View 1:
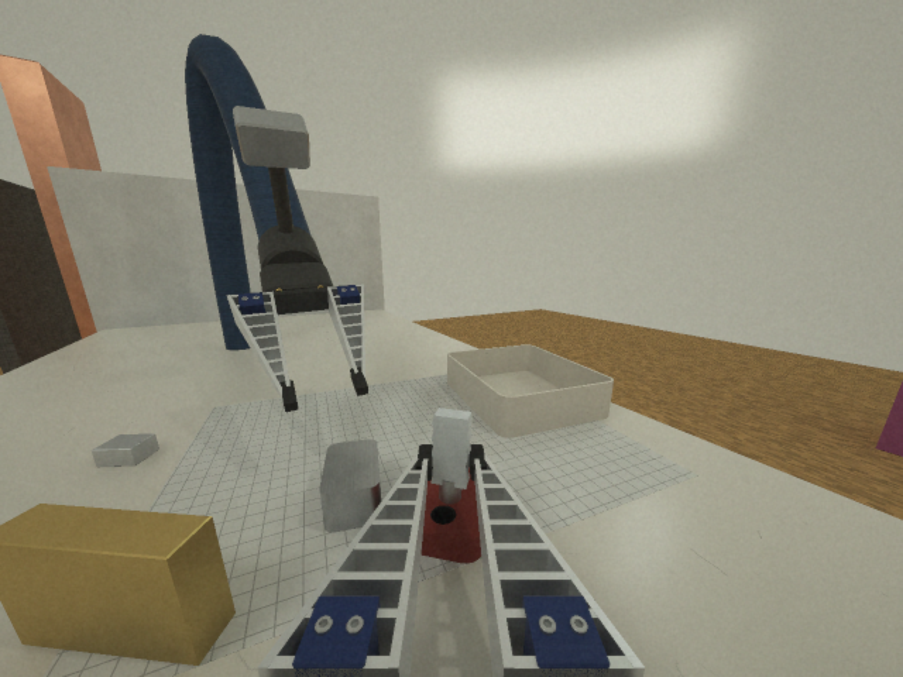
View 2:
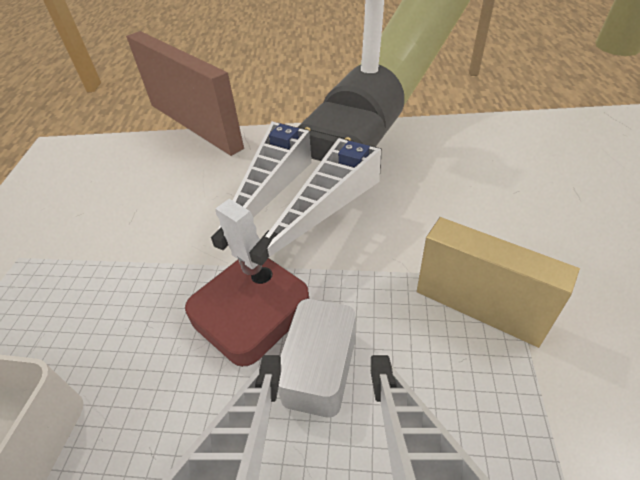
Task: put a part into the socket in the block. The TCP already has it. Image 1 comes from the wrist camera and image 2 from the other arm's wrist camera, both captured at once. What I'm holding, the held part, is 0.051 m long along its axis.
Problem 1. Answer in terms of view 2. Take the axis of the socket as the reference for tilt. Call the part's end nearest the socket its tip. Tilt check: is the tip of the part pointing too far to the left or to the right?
right
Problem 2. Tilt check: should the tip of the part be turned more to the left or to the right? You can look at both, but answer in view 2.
left
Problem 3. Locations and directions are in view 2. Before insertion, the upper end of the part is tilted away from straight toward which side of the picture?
Left
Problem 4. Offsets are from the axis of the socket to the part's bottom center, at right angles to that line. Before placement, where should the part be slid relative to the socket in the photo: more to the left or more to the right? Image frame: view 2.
It should be slid more to the right.
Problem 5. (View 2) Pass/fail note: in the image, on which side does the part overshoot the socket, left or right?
Left
